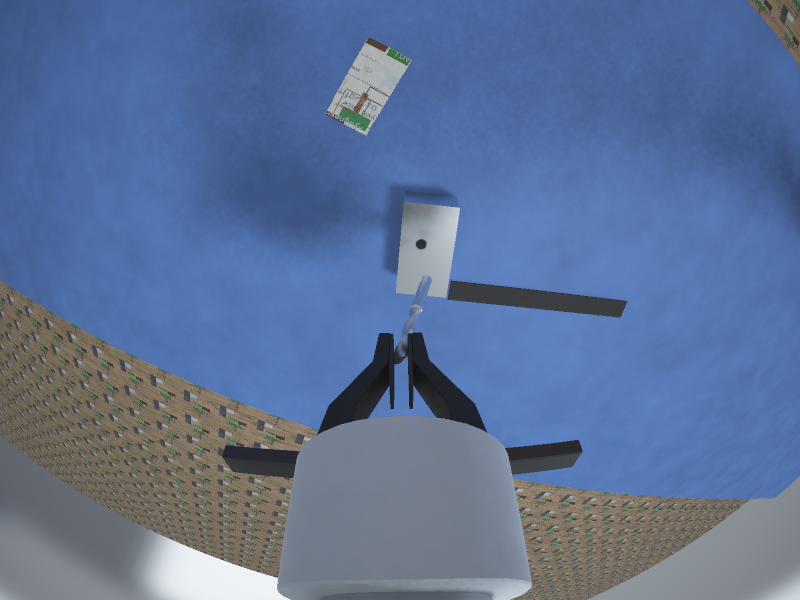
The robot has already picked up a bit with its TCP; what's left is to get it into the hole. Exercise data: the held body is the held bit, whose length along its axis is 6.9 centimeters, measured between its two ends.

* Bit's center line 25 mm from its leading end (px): (418, 303)
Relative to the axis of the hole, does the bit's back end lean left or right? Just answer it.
Left
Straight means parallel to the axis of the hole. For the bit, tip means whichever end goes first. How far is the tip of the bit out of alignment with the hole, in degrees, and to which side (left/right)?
11 degrees, right
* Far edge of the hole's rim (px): (421, 249)
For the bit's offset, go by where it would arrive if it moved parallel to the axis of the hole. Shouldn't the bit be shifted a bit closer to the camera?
Yes
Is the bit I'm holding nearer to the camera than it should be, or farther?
It's farther than it should be.
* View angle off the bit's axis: 33°
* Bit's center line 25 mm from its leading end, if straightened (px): (427, 301)
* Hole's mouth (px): (421, 244)
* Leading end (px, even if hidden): (426, 279)
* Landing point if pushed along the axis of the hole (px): (425, 253)
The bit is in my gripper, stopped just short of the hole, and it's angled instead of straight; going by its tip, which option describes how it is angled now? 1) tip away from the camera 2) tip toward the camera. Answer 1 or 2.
2
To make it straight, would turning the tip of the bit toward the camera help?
No
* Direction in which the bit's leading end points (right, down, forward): [0.23, -0.56, 0.80]
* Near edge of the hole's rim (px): (421, 240)
